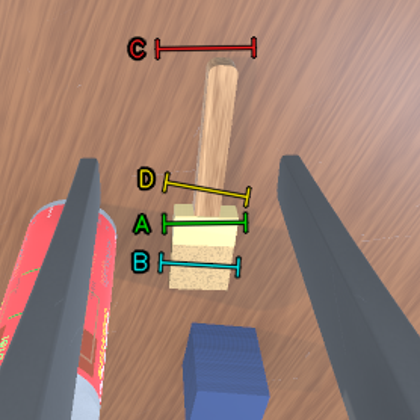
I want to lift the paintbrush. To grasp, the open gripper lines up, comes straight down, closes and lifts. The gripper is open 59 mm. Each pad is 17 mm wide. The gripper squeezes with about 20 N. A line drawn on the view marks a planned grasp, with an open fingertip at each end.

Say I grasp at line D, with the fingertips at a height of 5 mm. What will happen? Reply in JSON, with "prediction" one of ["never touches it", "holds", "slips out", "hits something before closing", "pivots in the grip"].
{"prediction": "holds"}
